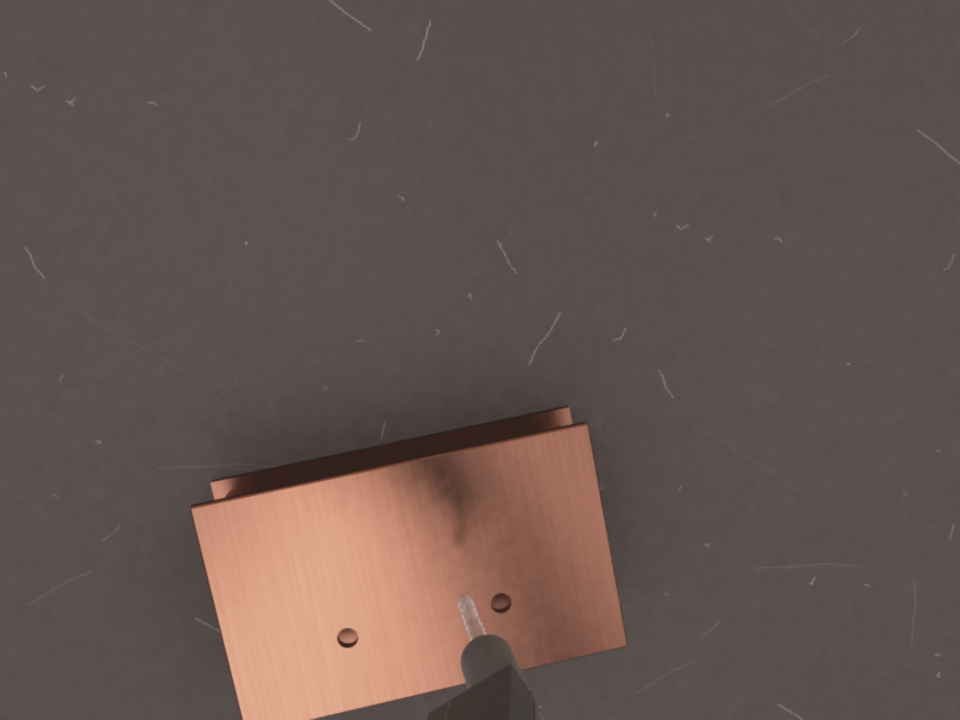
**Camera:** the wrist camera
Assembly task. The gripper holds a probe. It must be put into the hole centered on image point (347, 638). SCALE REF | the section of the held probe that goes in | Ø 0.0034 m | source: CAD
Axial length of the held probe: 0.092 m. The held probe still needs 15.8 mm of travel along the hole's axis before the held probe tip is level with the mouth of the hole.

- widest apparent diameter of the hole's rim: 21 px
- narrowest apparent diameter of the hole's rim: 20 px
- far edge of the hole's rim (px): (347, 648)
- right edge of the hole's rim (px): (358, 637)
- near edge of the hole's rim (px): (347, 627)
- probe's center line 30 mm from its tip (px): (482, 648)
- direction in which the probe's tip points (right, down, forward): [-0.15, -0.08, 0.99]
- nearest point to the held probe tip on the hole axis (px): (343, 668)
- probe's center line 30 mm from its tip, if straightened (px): (474, 654)
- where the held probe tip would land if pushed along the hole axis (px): (457, 570)
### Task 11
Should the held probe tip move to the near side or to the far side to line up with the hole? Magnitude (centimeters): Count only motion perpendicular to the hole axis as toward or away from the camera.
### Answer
far side, 1.62 cm
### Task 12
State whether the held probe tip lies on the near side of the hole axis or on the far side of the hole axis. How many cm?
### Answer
near side, 1.62 cm
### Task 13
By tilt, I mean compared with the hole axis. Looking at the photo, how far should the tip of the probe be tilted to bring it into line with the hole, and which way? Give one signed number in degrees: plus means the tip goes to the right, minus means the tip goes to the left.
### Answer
3°
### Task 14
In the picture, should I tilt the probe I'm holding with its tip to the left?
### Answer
No
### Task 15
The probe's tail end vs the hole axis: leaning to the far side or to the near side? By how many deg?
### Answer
near side, 2 degrees
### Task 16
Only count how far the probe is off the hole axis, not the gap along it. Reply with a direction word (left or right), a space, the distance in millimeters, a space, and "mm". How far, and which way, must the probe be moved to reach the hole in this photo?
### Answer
left 27.3 mm
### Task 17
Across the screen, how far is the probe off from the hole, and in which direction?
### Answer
27.3 mm to the right
